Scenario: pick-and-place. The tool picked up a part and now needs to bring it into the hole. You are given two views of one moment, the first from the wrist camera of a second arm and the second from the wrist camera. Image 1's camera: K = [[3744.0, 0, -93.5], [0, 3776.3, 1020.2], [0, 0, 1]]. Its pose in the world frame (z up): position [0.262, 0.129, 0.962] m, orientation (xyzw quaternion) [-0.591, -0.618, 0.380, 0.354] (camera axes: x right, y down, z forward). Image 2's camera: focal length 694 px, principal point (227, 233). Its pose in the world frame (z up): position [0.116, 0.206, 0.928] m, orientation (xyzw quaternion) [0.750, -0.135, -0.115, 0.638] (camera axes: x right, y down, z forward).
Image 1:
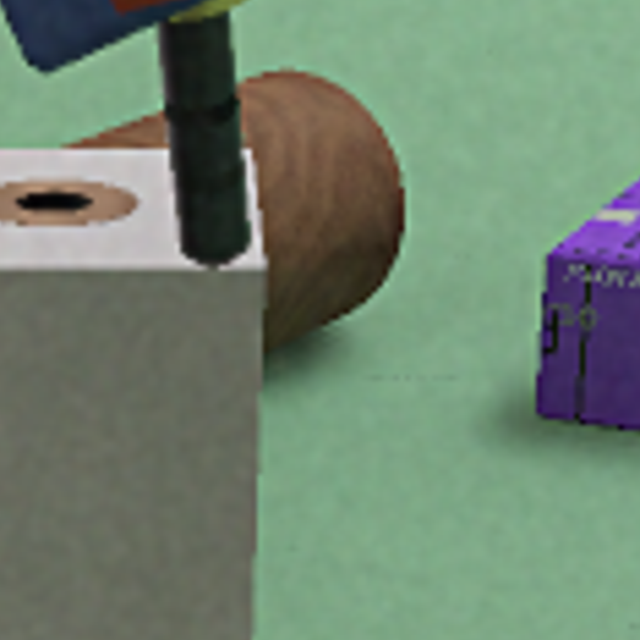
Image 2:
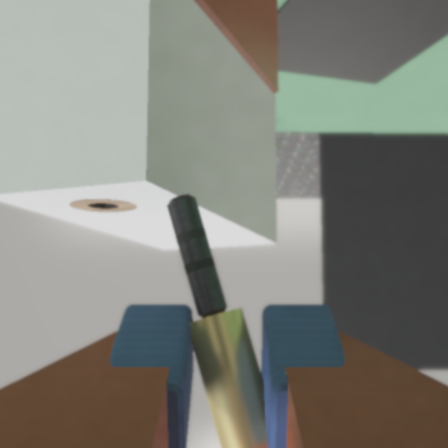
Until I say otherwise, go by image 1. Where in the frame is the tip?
(216, 253)
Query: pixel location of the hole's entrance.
(53, 203)
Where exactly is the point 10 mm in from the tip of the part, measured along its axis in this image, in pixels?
(197, 64)
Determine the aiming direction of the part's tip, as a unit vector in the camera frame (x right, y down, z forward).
[0.14, 0.73, 0.66]
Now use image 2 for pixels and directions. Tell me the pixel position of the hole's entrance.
(103, 205)
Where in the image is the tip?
(180, 197)
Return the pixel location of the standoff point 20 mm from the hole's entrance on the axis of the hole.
(98, 358)
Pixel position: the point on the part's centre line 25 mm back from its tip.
(241, 412)
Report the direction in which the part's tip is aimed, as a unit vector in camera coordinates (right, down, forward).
[-0.28, -0.95, 0.13]
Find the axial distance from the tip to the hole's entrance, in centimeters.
0.17 cm
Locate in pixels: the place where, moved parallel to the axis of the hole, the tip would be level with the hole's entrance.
(180, 183)
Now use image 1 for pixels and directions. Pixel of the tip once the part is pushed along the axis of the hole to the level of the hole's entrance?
(215, 287)
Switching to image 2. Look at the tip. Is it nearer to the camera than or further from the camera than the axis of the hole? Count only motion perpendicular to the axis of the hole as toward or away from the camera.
nearer
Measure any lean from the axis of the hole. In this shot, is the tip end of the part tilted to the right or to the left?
It's tilted to the left.
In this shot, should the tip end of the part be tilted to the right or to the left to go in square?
It should be tilted to the right.
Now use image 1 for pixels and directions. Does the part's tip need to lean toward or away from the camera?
It needs to lean toward the camera.
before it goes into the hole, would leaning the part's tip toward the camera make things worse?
no
